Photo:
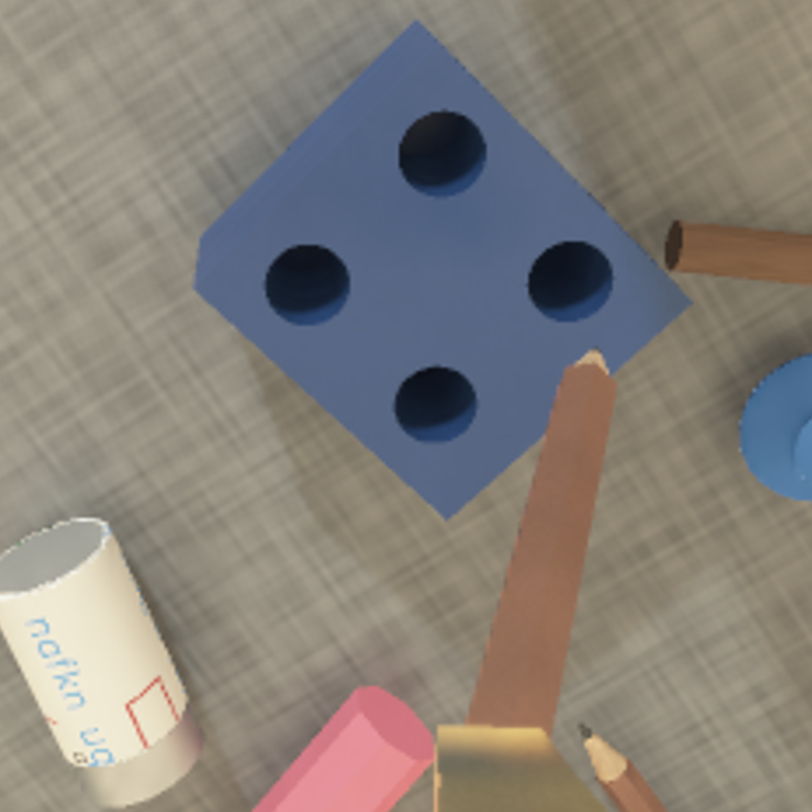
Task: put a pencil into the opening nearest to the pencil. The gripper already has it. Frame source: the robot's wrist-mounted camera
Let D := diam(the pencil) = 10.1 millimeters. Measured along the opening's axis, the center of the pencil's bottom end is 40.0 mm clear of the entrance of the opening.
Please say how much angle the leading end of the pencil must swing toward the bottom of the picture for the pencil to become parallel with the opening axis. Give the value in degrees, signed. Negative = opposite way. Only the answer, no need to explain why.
+4

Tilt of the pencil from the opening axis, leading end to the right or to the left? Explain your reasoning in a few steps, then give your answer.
Leading end at [595, 349]
50 mm back along its center line: [564, 486]
If it were straight, that would be at [676, 472]
The difference has a component of 105.8 px to the left
At about 6.97 px/mm, that's 105.8 / 6.97 = 15.2 mm
Its back end leans asin(15.2 / 50) = 18° that way, so its leading end points to the right
Answer: right

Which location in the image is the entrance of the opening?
[570, 281]

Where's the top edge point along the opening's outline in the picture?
[573, 240]

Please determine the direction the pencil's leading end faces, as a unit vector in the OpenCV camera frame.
[0.30, -0.36, 0.88]

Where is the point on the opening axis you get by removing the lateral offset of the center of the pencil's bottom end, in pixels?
[618, 350]

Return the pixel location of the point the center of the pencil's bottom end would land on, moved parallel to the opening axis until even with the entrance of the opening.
[551, 281]

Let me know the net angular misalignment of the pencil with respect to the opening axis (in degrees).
18
